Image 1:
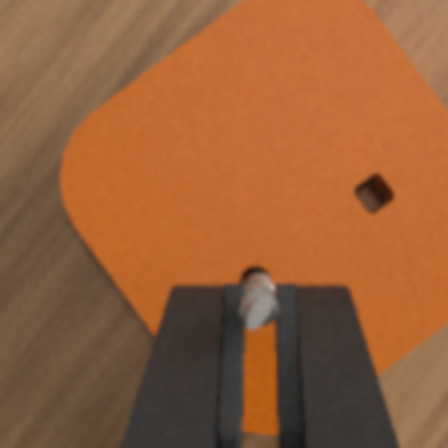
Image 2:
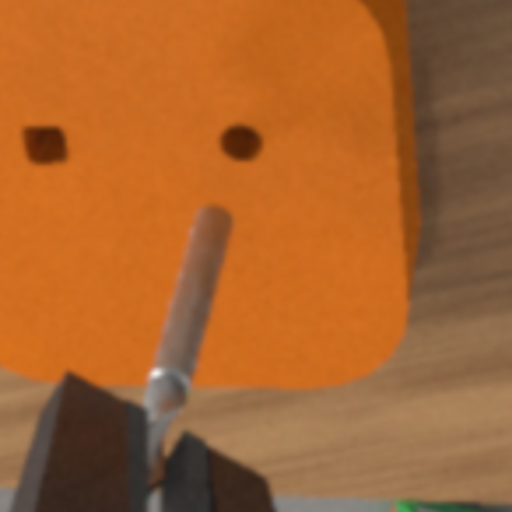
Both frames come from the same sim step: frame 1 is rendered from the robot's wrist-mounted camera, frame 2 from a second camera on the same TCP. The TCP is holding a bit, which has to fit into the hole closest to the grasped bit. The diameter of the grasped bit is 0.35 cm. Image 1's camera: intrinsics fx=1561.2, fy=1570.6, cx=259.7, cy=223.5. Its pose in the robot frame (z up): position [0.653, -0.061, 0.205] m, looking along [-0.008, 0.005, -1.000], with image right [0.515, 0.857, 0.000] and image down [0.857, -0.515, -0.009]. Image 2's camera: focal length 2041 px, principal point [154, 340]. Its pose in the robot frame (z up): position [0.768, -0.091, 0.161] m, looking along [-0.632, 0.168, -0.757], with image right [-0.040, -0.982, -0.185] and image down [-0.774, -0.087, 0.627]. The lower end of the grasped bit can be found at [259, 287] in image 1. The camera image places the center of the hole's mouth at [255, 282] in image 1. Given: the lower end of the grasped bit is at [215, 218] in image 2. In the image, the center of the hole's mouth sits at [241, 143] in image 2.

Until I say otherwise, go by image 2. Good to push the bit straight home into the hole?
Yes. It's lined up and straight, so guide it straight in.
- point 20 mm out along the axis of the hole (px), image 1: [254, 286]
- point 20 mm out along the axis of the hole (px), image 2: [207, 267]
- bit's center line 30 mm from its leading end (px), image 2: [156, 432]
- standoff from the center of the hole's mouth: 13 mm
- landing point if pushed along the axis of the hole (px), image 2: [237, 138]
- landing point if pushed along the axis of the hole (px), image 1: [259, 284]
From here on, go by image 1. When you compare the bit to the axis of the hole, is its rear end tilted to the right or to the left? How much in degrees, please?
0°
